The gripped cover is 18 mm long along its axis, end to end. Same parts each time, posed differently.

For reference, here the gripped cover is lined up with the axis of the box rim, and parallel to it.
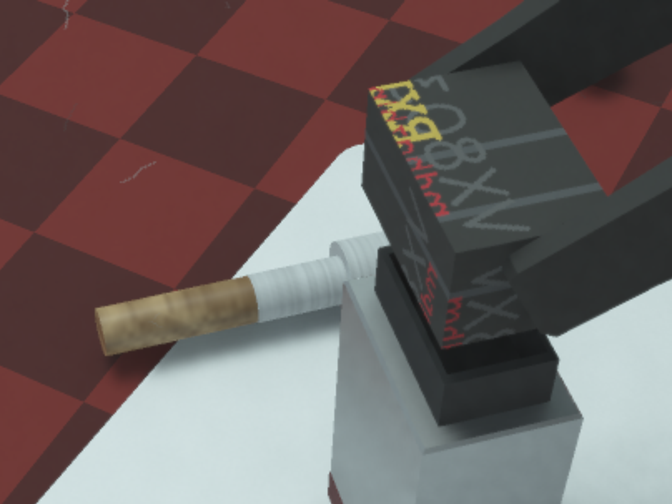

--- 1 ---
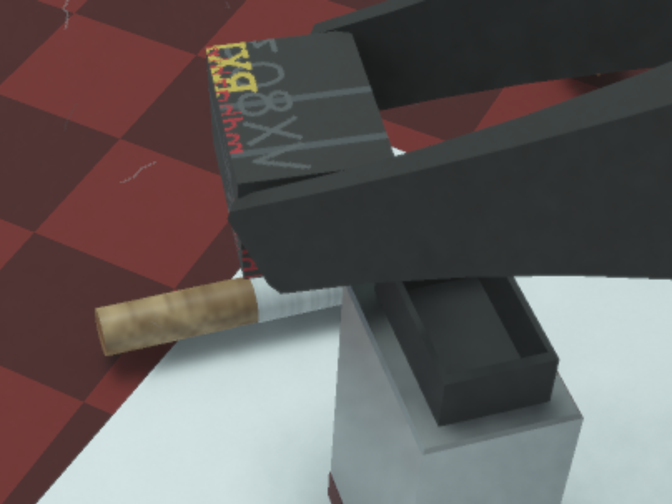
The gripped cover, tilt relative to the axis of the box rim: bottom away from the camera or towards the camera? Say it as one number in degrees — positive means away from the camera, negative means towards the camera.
-3
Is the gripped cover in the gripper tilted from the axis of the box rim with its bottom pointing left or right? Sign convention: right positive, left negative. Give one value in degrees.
3

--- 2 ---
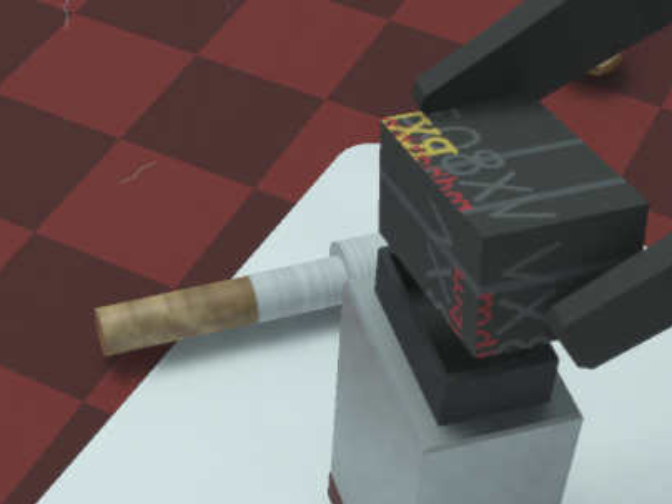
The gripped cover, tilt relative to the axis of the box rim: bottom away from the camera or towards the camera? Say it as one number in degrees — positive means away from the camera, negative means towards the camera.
-12
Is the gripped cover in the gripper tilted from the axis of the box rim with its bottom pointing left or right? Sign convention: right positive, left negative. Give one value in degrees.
5

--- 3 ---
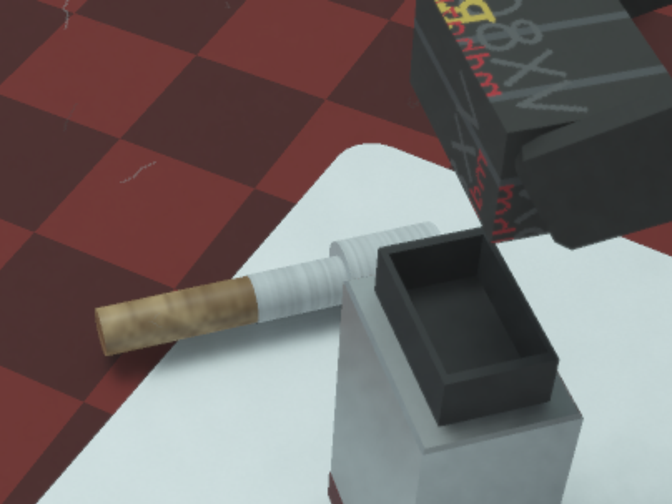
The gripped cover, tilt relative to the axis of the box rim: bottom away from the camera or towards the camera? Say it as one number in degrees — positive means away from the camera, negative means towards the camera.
0
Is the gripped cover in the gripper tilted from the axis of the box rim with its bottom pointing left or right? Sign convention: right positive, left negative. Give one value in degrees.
1

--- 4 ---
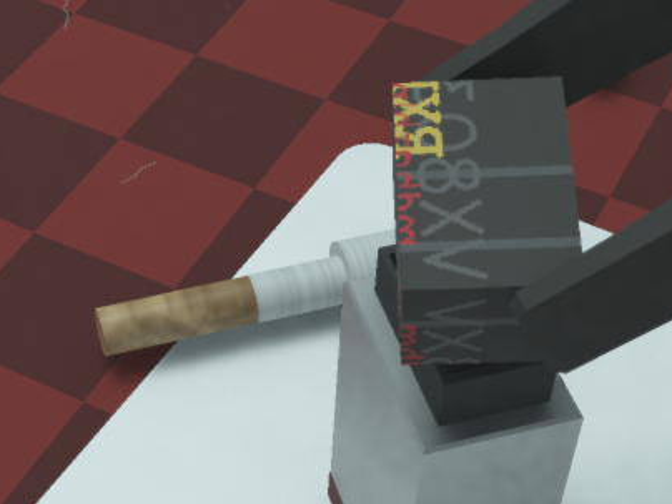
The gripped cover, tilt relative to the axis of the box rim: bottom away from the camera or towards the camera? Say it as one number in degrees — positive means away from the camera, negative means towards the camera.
10
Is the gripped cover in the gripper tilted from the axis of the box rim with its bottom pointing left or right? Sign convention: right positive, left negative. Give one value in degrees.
2

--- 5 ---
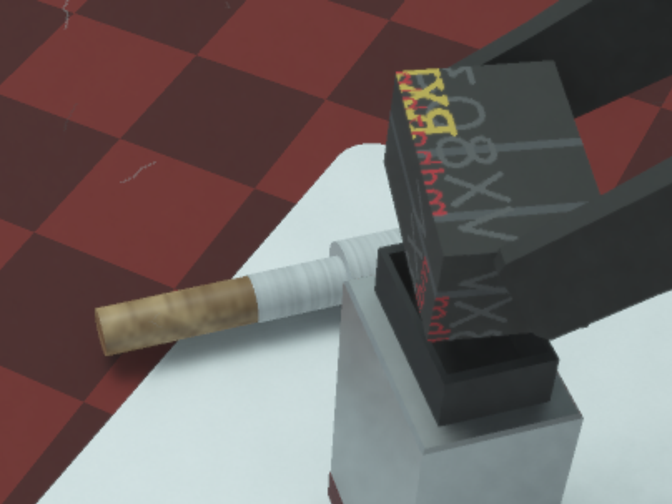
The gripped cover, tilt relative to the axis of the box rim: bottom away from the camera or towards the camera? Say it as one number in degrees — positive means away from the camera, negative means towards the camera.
5
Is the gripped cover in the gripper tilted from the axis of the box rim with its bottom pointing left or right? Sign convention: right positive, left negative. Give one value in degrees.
-2

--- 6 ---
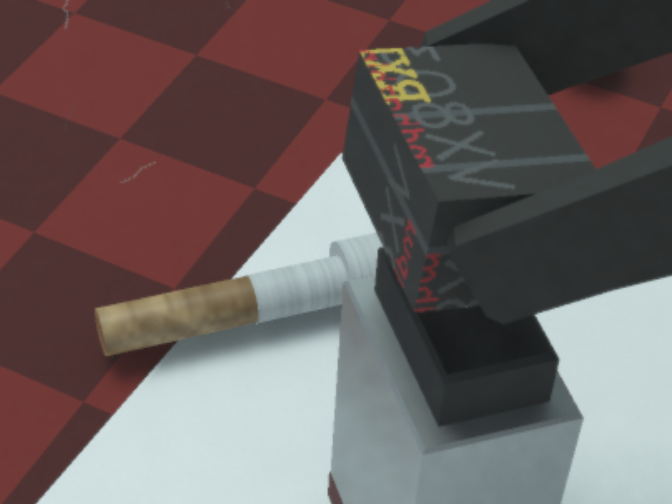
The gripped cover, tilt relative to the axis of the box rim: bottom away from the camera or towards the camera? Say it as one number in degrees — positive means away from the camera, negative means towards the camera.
-6
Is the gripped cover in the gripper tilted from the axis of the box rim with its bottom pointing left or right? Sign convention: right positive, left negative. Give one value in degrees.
-4
